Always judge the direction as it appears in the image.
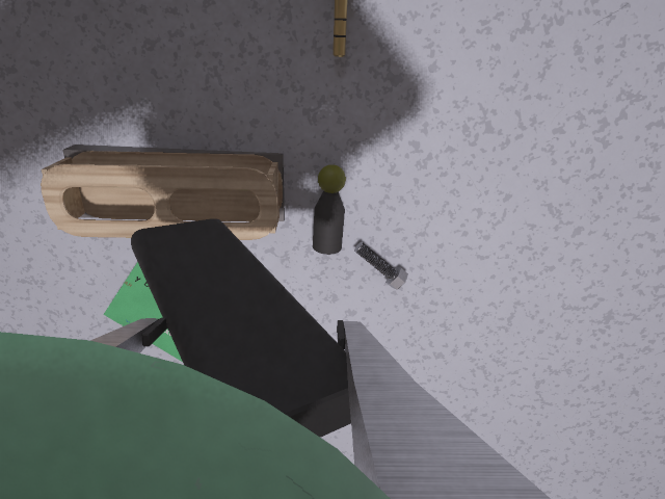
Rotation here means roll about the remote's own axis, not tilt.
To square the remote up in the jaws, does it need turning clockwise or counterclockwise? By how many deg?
counterclockwise, 2.8°
